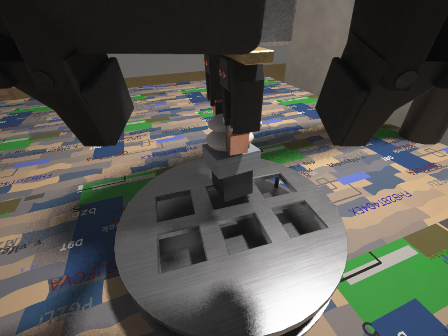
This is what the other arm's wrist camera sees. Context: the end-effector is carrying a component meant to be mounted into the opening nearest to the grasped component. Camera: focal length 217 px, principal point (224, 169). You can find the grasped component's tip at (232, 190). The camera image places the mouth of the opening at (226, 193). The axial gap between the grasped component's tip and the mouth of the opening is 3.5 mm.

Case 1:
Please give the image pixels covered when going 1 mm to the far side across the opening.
0.7

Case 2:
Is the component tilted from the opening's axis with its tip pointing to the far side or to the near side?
near side

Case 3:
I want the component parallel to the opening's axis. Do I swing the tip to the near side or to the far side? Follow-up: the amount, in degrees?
5° to the far side

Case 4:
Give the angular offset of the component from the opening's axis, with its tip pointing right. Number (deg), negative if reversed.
+2

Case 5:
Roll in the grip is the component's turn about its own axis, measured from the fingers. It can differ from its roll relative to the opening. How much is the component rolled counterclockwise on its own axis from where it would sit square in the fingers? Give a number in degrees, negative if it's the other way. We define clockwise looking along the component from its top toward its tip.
+8

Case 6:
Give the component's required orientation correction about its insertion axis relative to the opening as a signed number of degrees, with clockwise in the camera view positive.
8°

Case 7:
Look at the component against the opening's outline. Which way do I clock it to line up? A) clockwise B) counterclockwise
A

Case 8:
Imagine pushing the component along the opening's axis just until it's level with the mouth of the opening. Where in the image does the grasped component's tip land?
(232, 192)

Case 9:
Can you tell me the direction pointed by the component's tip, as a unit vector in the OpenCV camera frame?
[0.05, 0.87, 0.49]

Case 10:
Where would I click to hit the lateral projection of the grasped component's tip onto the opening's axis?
(226, 191)

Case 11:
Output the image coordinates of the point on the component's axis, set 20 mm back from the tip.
(231, 172)

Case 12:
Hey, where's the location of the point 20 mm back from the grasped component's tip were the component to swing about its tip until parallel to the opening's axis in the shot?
(232, 173)

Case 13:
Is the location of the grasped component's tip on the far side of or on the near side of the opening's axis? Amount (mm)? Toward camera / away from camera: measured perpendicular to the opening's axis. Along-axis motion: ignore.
2 mm to the far side

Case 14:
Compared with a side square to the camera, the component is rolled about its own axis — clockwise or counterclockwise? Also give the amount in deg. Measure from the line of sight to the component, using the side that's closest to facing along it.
24° counterclockwise
